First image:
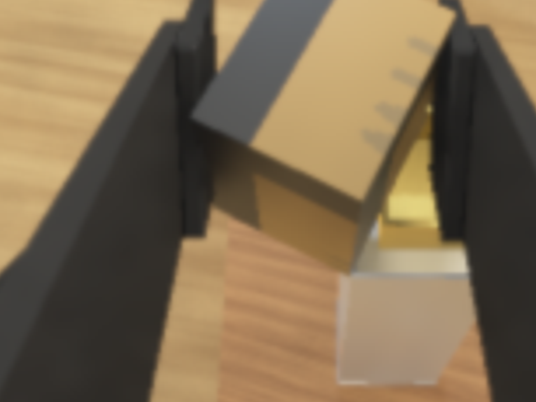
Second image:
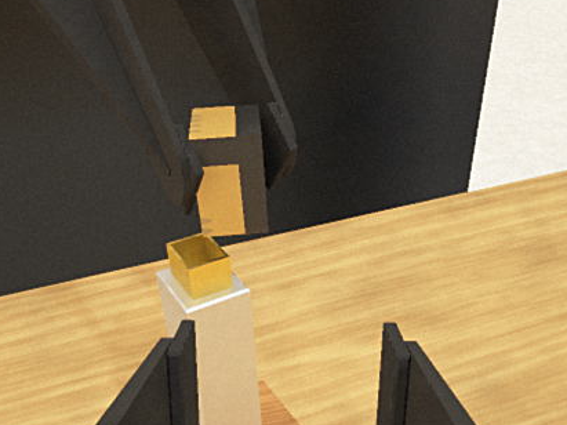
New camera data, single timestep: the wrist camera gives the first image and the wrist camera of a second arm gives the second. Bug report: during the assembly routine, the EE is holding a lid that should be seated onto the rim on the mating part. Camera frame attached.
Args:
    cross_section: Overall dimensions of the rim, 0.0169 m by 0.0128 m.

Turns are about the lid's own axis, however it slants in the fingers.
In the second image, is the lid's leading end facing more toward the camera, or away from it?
Away
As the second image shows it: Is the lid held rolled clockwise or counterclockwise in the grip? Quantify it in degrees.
Clockwise, 26°
